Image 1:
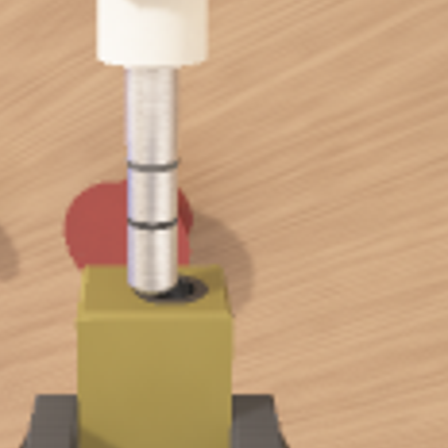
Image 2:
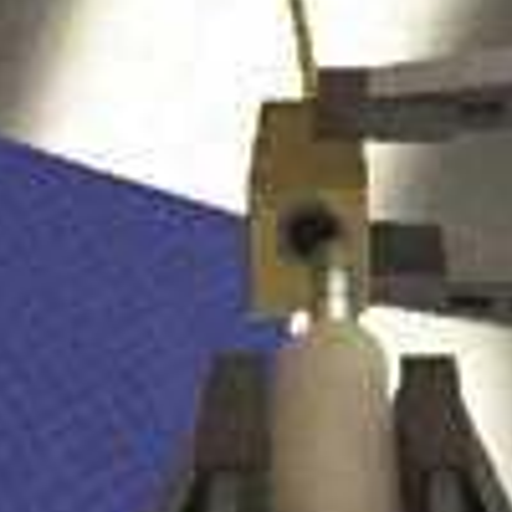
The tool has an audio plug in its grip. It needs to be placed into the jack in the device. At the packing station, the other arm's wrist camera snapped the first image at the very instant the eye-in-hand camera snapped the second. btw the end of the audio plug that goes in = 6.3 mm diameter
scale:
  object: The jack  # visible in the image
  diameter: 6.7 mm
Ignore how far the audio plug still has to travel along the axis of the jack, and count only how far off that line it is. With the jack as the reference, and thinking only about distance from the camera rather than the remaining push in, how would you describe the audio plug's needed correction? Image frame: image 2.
Closer to the camera

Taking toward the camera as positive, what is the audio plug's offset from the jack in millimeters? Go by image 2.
-2.3 mm
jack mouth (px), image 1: (170, 289)
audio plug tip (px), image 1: (152, 287)
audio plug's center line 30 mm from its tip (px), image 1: (152, 56)
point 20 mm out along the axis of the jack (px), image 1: (171, 143)
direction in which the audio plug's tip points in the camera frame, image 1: [0.00, 0.94, 0.34]
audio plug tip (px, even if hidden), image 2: (334, 257)
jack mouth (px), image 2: (311, 236)
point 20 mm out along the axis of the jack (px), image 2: (308, 303)
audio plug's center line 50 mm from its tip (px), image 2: (334, 468)
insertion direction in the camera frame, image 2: [-0.02, -0.31, 0.95]
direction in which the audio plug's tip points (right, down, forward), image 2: [-0.02, -0.31, 0.95]
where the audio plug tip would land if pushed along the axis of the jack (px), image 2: (334, 252)
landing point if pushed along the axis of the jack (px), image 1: (152, 299)

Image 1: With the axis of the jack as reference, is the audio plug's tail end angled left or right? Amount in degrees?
0°
